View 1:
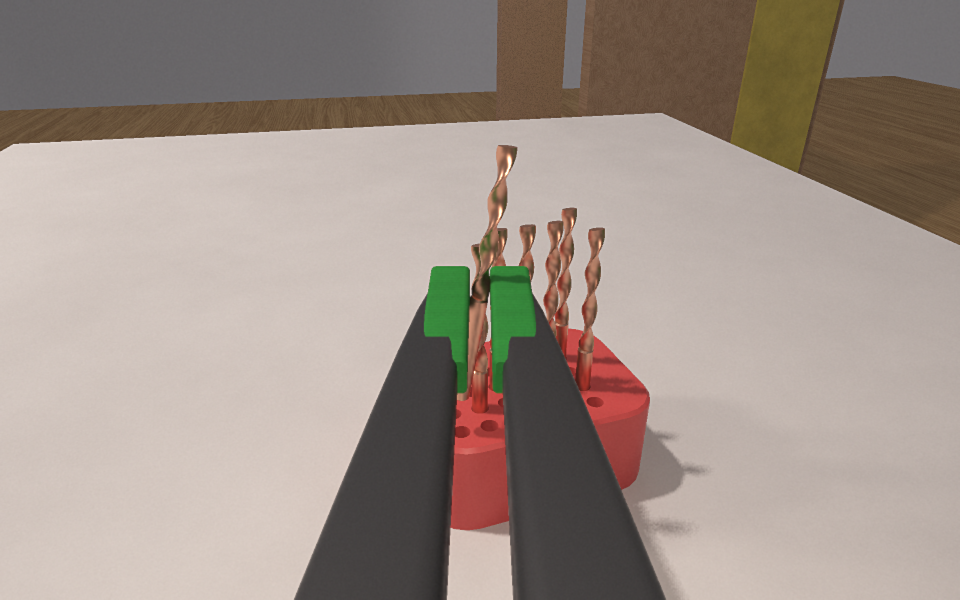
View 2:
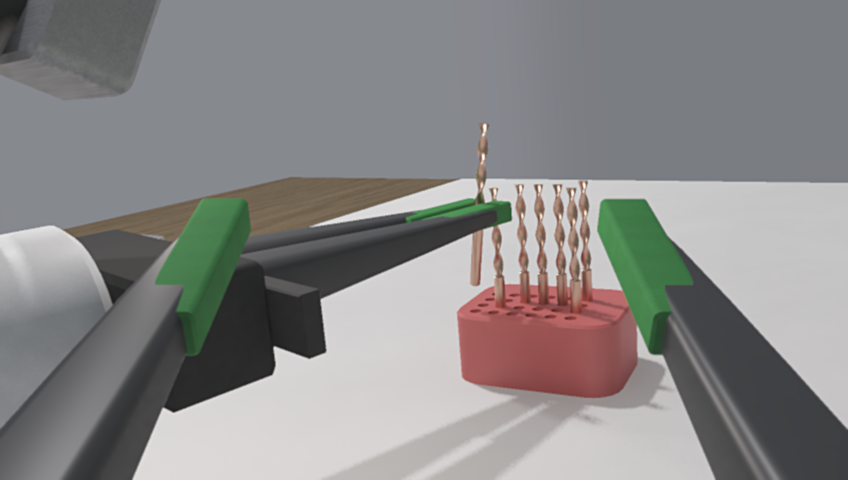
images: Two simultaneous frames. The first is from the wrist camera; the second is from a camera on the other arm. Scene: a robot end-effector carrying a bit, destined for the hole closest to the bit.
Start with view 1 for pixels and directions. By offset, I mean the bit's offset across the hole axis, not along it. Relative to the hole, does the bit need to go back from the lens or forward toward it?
Forward toward the lens, 0.8 mm.

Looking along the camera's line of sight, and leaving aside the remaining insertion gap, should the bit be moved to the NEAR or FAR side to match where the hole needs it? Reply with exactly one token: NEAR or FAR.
NEAR

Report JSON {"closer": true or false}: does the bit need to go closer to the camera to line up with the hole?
{"closer": true}

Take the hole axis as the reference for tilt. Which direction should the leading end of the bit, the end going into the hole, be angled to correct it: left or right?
right

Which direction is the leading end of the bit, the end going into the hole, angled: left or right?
left
